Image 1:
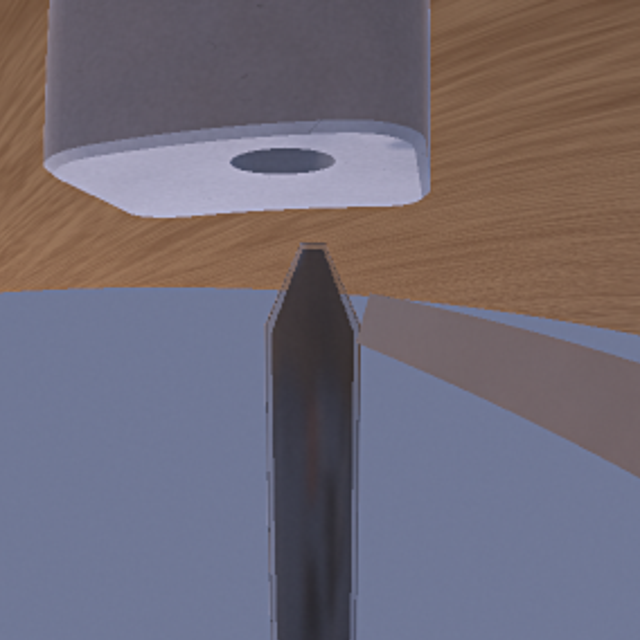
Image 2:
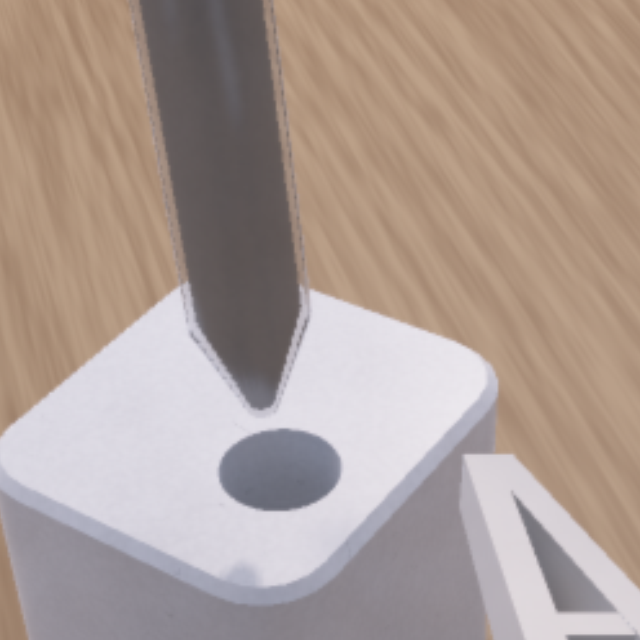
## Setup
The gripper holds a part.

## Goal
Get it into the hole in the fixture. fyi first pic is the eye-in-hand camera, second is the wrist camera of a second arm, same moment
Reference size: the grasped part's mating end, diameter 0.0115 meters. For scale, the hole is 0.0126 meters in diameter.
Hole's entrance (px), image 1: (283, 161)
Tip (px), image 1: (312, 243)
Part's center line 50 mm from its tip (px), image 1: (313, 628)
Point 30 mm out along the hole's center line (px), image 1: (283, 393)
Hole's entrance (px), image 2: (279, 469)
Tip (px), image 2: (263, 409)
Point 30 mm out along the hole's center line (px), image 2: (262, 217)
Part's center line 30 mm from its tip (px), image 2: (219, 120)
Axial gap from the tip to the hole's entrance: 11.2 mm
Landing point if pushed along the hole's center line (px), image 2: (269, 495)
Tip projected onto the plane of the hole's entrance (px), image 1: (313, 157)
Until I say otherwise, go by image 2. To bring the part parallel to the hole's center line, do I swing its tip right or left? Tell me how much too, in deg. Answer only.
Left, 3°
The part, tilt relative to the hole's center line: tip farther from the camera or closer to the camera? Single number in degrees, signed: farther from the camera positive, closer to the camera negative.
-4
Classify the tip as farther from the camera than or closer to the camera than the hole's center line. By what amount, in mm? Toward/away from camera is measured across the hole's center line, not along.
Closer, 3.9 mm
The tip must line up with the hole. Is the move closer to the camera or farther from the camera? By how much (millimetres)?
Farther, 3.9 mm
